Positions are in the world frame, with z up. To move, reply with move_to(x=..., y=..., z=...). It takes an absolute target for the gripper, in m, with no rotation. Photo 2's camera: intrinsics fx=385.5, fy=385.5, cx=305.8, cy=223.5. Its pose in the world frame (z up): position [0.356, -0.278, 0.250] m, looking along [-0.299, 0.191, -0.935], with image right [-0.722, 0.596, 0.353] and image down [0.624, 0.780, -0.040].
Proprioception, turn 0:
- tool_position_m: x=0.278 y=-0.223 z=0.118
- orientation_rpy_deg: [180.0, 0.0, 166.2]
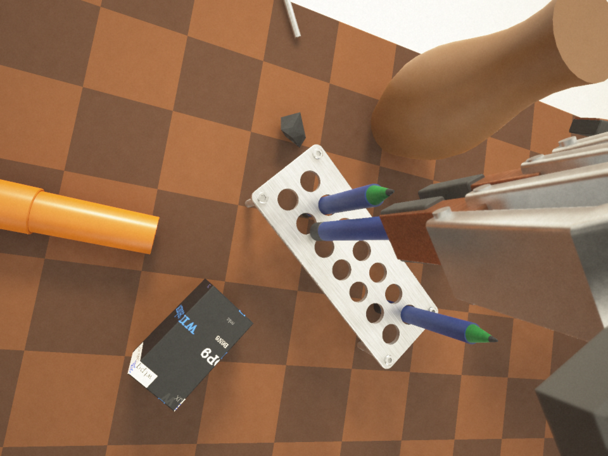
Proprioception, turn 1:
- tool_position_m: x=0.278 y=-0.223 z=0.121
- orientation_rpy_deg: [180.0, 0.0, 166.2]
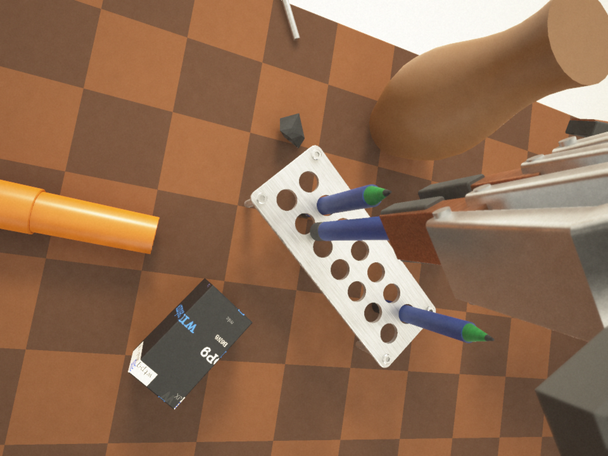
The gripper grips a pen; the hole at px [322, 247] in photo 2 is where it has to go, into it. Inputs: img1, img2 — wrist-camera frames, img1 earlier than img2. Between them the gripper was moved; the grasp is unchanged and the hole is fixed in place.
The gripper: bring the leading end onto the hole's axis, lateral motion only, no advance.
move_to(x=0.280, y=-0.213, z=0.121)
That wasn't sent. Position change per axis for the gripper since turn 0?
x=0.000 y=0.000 z=0.003
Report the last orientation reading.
[180.0, 0.0, 166.2]
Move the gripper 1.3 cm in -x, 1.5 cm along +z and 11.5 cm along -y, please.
move_to(x=0.265, y=-0.338, z=0.136)
